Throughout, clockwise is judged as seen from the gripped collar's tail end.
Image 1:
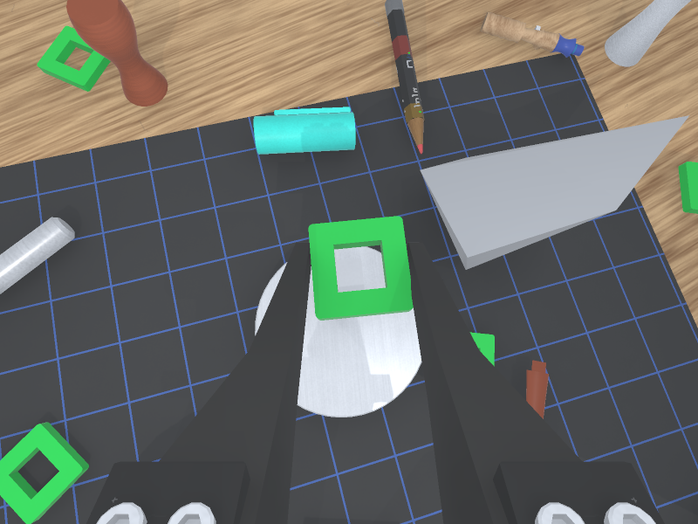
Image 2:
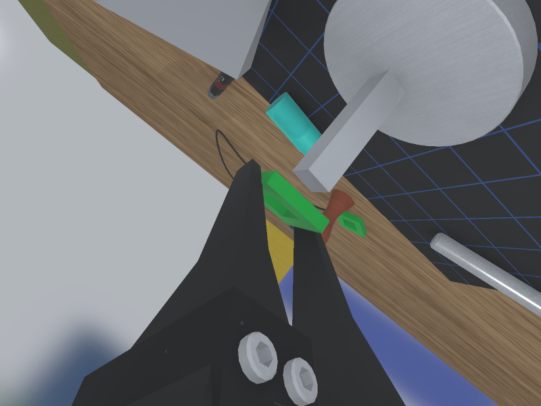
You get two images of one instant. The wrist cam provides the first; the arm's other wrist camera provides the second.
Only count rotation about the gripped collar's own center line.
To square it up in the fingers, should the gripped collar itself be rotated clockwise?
Yes

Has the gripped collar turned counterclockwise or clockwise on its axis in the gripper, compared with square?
Counterclockwise
